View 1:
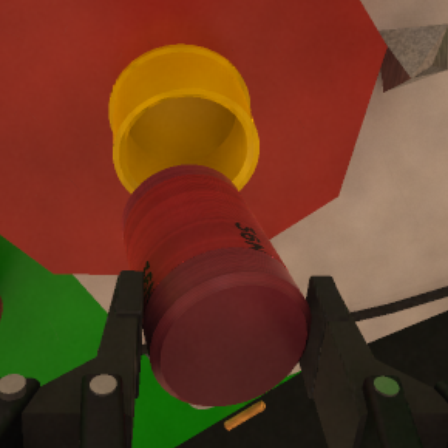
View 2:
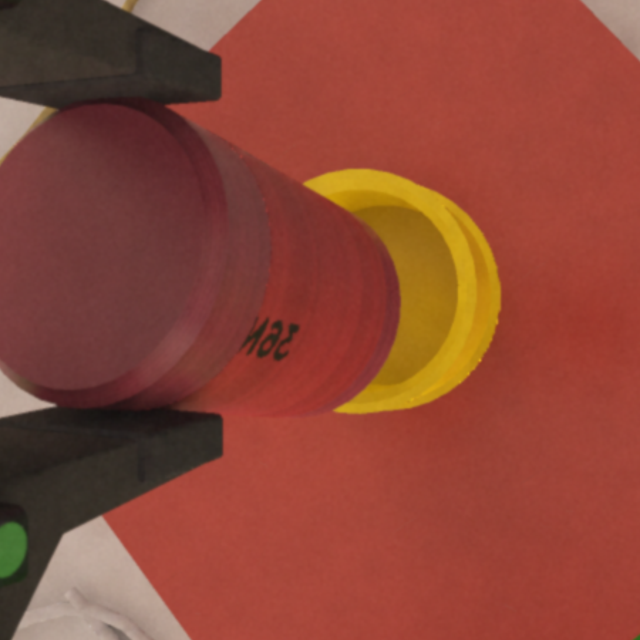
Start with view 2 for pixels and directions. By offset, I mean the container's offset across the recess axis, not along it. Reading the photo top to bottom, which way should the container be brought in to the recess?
Toward the top

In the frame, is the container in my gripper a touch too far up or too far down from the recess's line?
down

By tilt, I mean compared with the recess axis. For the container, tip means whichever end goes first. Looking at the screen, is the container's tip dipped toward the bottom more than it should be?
Yes

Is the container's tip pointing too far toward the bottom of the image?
Yes

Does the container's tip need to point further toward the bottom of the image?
No

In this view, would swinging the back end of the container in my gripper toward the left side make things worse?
Yes

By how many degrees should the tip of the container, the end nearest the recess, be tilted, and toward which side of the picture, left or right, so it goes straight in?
9° to the left
